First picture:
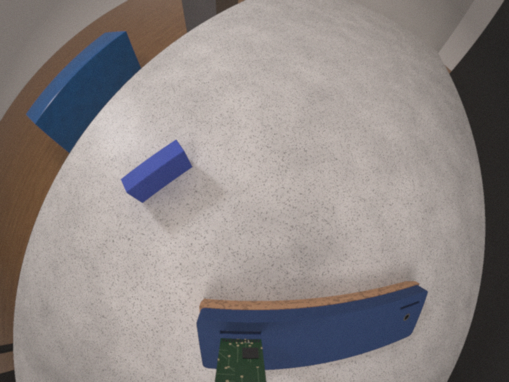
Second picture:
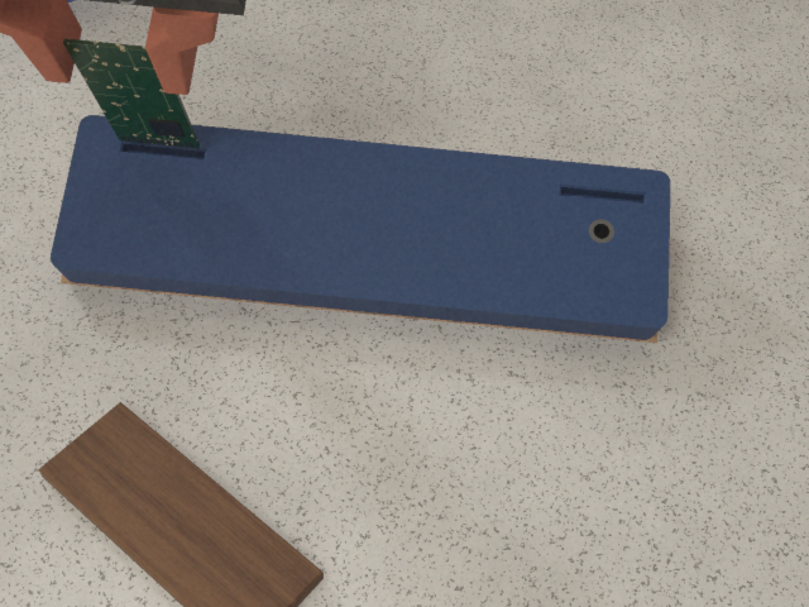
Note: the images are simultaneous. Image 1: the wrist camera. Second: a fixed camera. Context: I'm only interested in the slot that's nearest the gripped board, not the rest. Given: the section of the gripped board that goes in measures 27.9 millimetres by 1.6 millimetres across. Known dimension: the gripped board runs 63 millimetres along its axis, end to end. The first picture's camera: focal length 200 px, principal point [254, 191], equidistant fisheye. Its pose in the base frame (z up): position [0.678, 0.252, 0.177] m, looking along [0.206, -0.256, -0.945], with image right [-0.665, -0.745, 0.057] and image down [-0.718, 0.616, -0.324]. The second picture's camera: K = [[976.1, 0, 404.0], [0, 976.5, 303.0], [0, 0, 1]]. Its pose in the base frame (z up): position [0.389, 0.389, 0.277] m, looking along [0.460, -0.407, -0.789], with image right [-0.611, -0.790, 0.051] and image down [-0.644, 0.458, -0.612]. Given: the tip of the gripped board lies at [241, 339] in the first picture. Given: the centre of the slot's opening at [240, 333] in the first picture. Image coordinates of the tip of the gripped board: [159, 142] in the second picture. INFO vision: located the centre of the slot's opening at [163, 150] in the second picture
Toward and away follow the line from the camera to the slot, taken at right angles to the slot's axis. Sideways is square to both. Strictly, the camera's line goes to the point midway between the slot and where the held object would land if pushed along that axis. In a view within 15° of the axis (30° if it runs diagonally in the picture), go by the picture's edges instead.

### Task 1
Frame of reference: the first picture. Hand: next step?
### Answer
It's lined up and straight, so slide it straight in.
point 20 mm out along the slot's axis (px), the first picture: [240, 352]
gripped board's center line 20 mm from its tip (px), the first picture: [240, 359]
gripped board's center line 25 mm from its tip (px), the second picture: [142, 108]
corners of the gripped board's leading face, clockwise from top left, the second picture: [120, 136], [199, 144], [199, 148], [119, 141]
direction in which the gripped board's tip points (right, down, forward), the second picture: [-0.02, 0.29, 0.96]
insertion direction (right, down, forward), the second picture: [-0.02, 0.29, 0.96]
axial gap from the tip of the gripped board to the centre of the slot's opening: 6.5 mm
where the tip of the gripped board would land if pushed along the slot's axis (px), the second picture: [163, 151]
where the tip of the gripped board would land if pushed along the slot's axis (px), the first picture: [241, 333]
